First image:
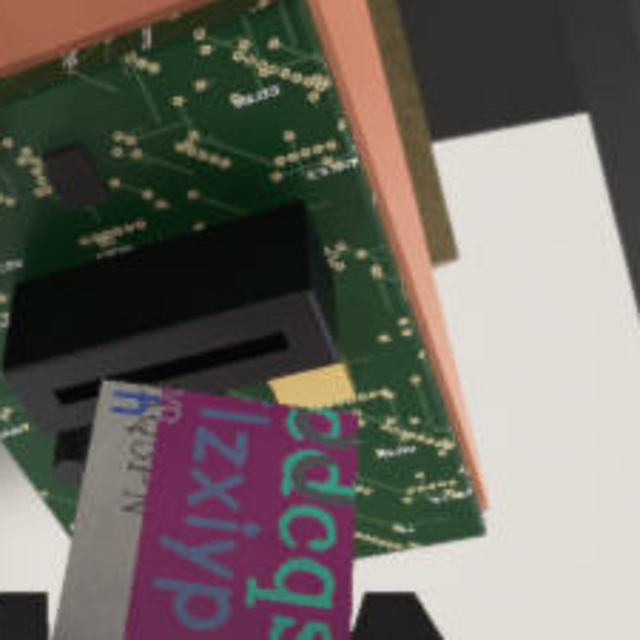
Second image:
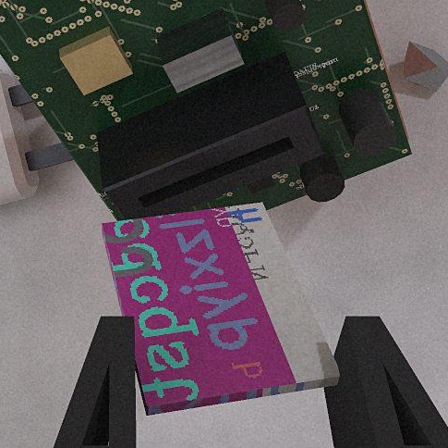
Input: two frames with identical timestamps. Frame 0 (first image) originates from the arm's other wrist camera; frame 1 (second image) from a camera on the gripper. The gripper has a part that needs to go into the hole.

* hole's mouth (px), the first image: [167, 370]
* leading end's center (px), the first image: [227, 402]
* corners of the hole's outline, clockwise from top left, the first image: [51, 390], [283, 331], [290, 349], [61, 406]
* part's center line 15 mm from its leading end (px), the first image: [213, 530]
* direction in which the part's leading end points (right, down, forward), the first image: [0.18, -0.76, 0.63]
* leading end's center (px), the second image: [182, 217]
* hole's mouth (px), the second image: [214, 173]
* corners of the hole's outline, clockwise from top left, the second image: [137, 197], [289, 136], [294, 147], [144, 208]
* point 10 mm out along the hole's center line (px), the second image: [226, 220]
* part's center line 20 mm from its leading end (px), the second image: [218, 319]
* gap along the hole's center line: 6 mm
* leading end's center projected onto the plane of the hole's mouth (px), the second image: [176, 188]
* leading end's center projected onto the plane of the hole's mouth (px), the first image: [227, 356]
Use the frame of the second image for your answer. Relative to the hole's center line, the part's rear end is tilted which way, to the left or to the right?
right
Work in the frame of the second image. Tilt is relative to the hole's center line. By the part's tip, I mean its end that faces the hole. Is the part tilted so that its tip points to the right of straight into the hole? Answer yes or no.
no
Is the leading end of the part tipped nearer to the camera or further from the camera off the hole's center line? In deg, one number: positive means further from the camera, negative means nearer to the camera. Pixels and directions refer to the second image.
+1
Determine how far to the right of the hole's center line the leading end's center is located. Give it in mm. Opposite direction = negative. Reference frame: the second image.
-6
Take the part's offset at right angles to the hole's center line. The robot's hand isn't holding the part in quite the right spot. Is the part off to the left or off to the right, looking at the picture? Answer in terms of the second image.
It's off to the left.
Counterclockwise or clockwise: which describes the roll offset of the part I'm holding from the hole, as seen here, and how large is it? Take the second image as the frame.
Clockwise, 25°.
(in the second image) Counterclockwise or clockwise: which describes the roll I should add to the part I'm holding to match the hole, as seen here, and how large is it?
Counterclockwise, 25°.
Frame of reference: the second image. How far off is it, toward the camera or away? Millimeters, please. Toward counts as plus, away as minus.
-1 mm
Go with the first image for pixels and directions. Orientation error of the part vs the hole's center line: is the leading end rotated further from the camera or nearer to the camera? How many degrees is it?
2° nearer
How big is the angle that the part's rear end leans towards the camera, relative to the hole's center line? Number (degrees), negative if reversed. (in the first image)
-2
